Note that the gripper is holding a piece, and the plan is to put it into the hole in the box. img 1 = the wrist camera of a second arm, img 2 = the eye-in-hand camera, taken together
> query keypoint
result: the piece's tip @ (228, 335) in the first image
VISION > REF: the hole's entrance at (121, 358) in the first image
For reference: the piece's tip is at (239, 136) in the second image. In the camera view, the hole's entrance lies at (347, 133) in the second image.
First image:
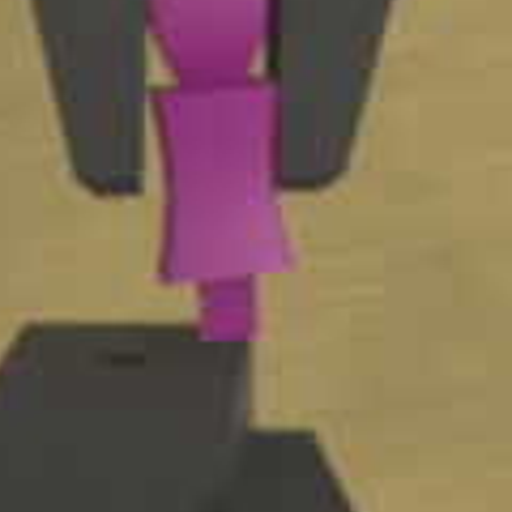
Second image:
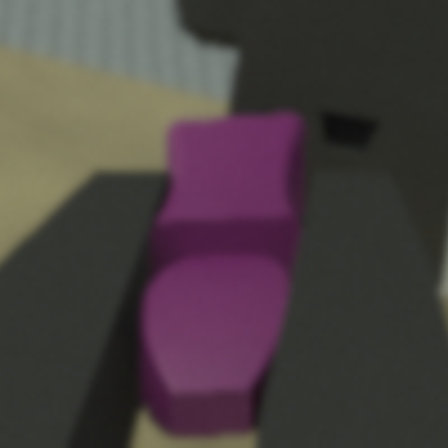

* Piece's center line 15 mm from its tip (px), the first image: (216, 152)
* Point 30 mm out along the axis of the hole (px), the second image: (312, 328)
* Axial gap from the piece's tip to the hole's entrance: 1.6 mm
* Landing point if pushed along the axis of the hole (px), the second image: (242, 127)
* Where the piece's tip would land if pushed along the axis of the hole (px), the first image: (228, 355)

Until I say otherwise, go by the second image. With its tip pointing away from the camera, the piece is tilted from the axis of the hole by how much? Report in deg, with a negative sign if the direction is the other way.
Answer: -1

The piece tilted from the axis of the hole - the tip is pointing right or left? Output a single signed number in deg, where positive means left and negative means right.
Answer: 5

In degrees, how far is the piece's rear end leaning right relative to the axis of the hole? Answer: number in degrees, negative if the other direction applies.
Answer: 5

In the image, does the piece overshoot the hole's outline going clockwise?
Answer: No.

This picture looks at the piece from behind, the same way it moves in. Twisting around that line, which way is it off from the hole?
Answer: Counterclockwise.

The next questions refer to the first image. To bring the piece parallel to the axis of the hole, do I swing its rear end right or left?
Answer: Right

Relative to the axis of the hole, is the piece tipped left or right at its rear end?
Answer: Left

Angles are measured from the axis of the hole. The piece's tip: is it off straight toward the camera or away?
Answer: Toward, by 2°.

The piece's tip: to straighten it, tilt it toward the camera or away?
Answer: Away, by 2°.
